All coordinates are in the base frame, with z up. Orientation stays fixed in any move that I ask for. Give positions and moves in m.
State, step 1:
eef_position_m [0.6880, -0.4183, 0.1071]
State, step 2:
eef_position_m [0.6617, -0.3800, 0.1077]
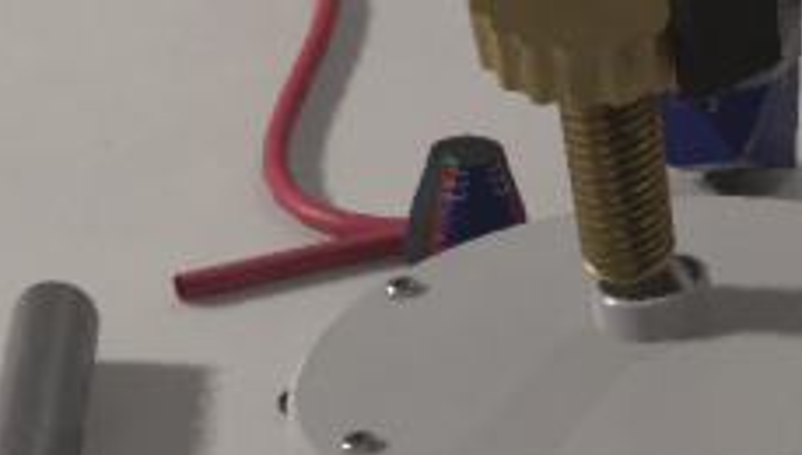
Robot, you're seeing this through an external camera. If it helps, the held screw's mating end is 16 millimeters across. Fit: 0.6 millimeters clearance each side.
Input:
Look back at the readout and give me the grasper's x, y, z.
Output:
[0.6617, -0.3800, 0.1077]
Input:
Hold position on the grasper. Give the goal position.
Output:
[0.6617, -0.3800, 0.1077]
